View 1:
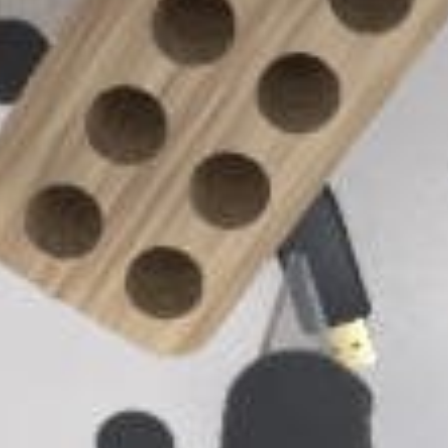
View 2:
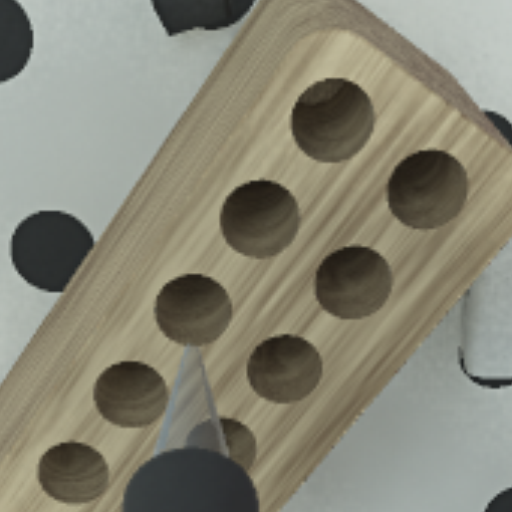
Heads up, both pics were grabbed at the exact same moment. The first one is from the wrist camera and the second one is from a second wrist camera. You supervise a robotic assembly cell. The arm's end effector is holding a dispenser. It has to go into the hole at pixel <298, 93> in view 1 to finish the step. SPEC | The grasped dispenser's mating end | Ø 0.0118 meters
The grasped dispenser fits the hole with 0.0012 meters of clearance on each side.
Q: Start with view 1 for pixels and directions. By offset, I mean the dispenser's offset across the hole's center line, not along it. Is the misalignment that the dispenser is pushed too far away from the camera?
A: Yes
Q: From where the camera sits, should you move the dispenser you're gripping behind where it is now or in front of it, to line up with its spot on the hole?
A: In front
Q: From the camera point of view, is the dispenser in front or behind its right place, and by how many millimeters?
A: Behind, 11.8 mm
